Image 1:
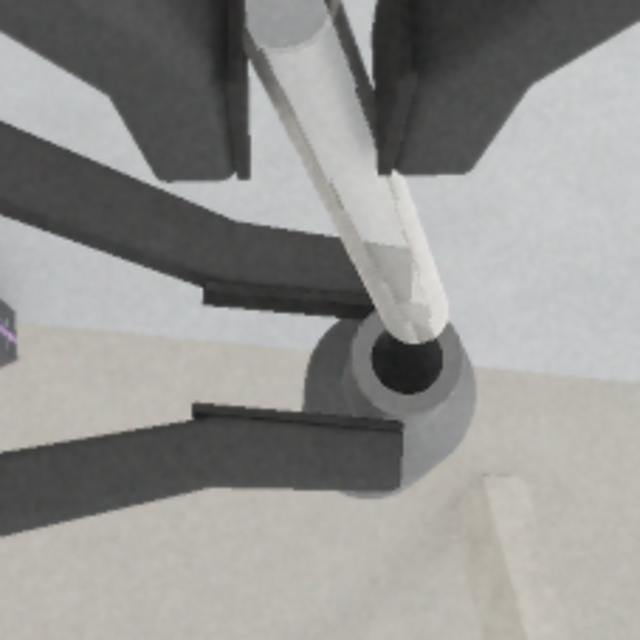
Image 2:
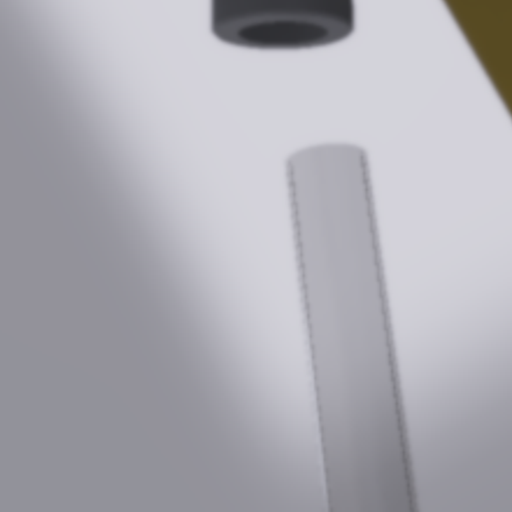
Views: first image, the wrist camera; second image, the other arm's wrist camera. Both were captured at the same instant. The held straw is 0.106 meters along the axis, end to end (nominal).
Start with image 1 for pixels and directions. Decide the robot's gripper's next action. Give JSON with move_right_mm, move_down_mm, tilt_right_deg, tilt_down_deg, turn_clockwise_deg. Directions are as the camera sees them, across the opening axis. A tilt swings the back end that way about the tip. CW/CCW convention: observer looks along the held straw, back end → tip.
{"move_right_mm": -0.2, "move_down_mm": 4.9, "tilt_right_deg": 10, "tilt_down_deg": 6, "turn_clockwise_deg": 0}
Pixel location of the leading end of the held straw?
[415, 310]
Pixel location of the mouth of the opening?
[407, 358]
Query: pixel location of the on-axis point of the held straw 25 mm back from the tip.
[394, 262]
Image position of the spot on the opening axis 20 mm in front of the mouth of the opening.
[417, 339]
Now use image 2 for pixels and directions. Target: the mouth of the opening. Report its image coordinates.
[282, 33]
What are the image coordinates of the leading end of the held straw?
[326, 158]
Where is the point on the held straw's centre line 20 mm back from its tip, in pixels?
[347, 326]
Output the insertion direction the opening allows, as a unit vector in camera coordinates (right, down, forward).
[-0.01, -0.95, 0.32]
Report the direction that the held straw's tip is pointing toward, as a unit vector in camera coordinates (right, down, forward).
[-0.09, -0.86, 0.50]
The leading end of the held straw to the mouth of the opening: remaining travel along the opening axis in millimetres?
15.5 mm
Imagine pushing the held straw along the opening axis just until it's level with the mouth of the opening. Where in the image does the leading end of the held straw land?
[322, 32]
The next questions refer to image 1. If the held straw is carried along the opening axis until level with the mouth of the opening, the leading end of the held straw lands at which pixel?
[407, 327]
